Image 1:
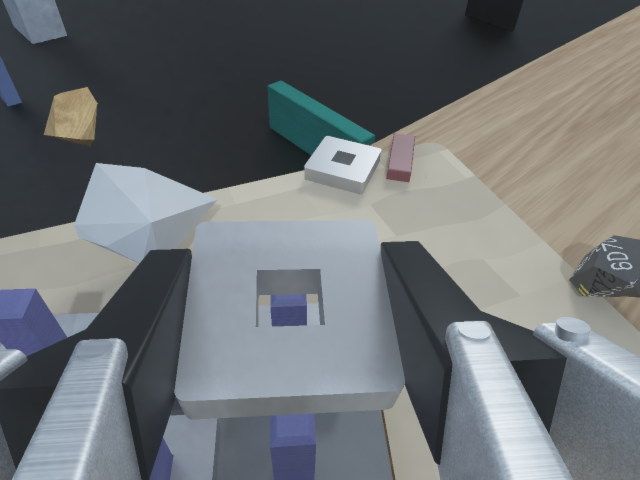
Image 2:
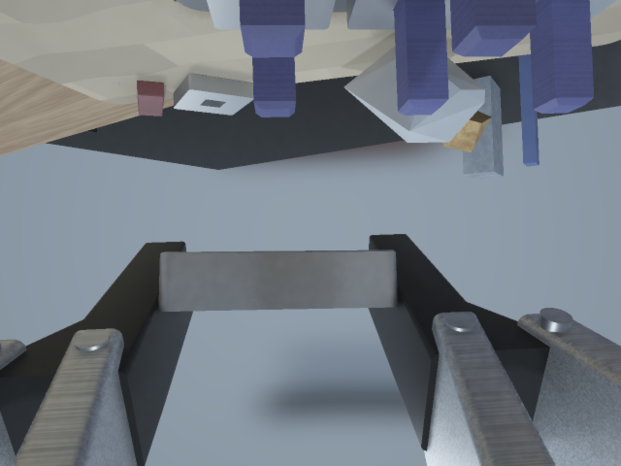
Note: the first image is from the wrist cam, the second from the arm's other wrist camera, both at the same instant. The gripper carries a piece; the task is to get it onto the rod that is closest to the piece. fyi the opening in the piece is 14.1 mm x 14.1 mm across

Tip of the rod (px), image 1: (292, 420)
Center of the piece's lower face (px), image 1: (289, 320)
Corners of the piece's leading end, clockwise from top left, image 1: (202, 248), (368, 245), (396, 409), (182, 420)
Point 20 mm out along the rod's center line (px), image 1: (291, 388)
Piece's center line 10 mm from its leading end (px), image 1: (289, 297)
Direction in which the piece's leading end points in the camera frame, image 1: [-0.06, 0.63, 0.77]
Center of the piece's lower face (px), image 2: (280, 258)
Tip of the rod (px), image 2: (273, 48)
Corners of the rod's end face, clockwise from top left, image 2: (250, 39), (295, 39), (294, 57), (253, 57)
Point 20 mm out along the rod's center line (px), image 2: (276, 138)
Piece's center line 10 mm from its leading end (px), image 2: (280, 303)
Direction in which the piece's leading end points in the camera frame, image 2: [-0.02, -0.99, 0.12]
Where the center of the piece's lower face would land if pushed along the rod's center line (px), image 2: (273, 54)
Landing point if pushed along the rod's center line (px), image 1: (292, 410)
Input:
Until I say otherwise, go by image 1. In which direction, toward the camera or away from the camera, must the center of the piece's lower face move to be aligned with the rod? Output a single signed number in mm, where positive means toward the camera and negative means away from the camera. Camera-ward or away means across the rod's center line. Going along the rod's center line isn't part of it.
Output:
3.1
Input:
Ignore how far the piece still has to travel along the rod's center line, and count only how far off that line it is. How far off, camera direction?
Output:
3.1 mm too far from the camera.
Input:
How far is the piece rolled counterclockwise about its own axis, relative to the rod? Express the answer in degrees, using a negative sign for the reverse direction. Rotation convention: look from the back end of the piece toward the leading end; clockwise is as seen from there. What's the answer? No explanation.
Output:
0
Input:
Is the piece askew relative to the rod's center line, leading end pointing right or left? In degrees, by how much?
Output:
2 degrees left
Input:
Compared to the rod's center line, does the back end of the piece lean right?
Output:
Yes
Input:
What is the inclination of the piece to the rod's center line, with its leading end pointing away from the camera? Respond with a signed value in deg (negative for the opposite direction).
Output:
6
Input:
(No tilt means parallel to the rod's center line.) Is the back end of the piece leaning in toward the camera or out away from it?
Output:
toward
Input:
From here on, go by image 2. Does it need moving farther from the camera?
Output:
No.
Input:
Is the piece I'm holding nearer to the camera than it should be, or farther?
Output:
It's farther than it should be.
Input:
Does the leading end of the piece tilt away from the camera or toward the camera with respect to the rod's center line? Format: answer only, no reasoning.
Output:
Away
